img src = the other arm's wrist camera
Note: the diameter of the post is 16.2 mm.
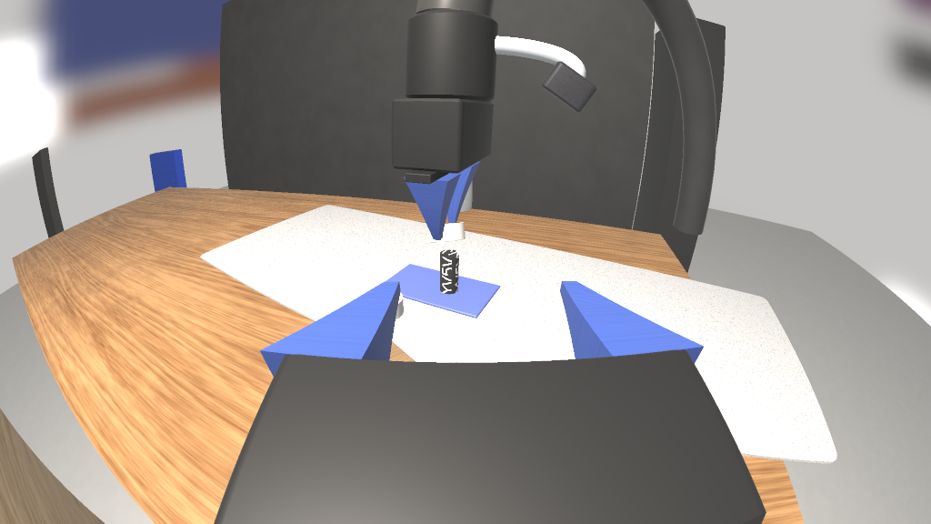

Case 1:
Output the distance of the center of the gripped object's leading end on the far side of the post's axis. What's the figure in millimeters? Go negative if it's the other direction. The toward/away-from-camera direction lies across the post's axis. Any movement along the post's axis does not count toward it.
3.5
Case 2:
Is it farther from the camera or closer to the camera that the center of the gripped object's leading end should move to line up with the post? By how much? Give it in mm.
closer, 3.5 mm
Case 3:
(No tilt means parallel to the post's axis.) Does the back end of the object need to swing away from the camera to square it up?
No
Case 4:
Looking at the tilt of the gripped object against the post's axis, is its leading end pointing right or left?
right
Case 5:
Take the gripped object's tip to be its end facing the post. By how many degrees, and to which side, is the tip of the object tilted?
6° to the right
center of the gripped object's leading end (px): [447, 240]
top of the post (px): [449, 253]
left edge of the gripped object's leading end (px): [429, 241]
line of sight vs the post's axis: 66°
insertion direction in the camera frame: [-0.04, 0.91, 0.41]
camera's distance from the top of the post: 29.5 cm
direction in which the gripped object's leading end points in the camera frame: [0.08, 0.99, 0.11]
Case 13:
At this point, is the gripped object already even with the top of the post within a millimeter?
no
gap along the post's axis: 10.5 mm
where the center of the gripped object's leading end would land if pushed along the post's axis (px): [447, 251]
